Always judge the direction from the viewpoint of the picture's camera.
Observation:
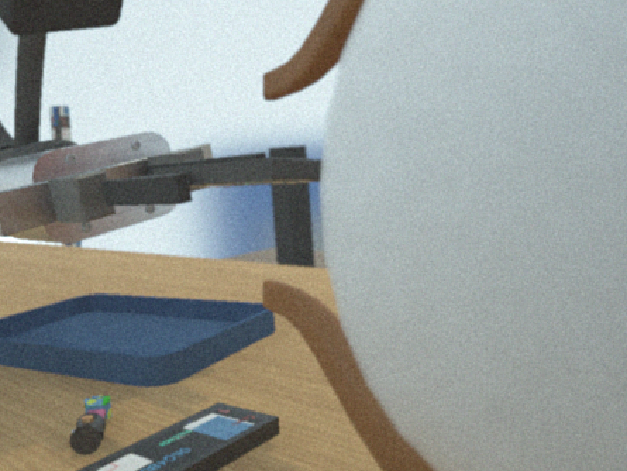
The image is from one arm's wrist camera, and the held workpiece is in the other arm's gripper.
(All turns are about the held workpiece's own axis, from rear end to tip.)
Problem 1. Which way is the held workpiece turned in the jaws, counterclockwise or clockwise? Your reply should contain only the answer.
Clockwise
